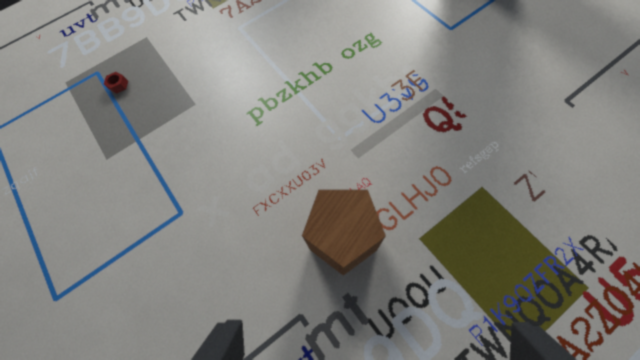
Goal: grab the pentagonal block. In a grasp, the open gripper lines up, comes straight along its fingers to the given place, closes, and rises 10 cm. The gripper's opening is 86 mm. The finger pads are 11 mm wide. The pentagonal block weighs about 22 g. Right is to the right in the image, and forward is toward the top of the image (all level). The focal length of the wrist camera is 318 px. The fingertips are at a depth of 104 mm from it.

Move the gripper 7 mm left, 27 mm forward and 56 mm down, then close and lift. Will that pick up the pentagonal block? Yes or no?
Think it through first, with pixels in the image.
Open fingertips: [265, 272] and [429, 272]
Their height above the table: 8 mm
Way in: clear.
The fingers overlap it by 10 mm from their tips.
They meet a corner or a slope.
That's too steep for friction to hold.
Answer: No
